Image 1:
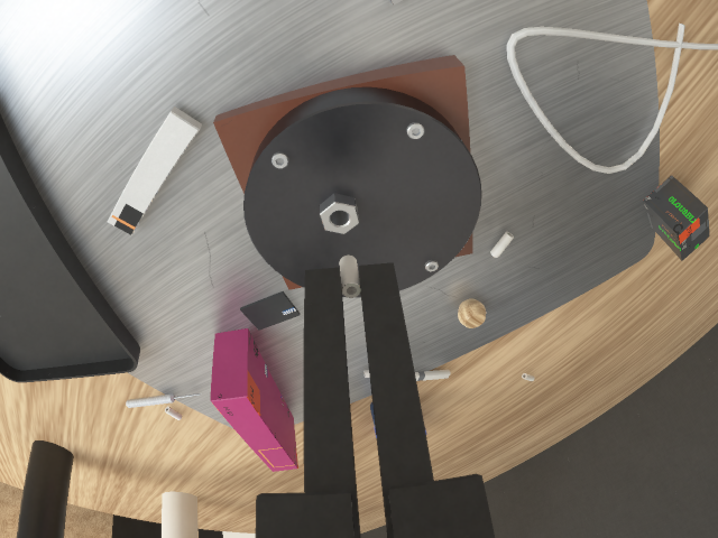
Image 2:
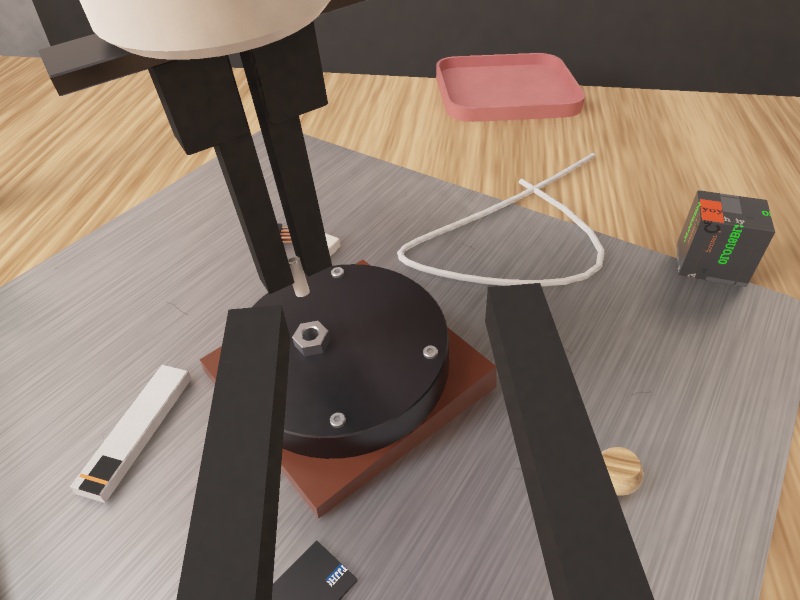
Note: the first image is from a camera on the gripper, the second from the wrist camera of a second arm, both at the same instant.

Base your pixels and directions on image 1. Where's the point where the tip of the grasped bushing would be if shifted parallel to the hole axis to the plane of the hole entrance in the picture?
(344, 218)

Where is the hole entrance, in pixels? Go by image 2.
(310, 333)

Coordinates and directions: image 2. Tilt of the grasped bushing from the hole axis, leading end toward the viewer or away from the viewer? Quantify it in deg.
toward, 11°

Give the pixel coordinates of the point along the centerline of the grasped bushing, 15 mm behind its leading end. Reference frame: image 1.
(351, 286)

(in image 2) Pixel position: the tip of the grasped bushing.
(302, 292)

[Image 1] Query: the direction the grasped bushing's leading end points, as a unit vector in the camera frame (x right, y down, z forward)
[-0.09, -0.54, 0.84]

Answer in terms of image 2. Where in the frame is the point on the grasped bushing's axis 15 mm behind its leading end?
(293, 265)

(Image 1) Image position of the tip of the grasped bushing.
(348, 262)

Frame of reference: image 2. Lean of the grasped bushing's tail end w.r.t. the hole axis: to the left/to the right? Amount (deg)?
left, 1°

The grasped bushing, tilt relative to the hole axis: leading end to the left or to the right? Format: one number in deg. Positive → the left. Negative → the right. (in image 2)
-1

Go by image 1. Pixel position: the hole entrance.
(339, 219)

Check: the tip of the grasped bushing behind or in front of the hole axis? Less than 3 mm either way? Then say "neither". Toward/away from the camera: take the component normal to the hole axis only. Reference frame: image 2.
neither

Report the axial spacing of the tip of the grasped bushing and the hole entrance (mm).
27.1 mm

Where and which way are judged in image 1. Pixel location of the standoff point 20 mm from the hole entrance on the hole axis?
(342, 250)

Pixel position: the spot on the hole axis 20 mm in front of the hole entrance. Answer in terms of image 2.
(301, 305)

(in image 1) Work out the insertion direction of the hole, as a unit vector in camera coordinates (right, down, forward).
[-0.08, -0.70, 0.71]

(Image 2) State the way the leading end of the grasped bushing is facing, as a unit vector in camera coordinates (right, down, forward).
[0.16, 0.79, 0.59]

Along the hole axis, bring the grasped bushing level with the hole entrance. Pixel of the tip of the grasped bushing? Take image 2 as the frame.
(313, 331)
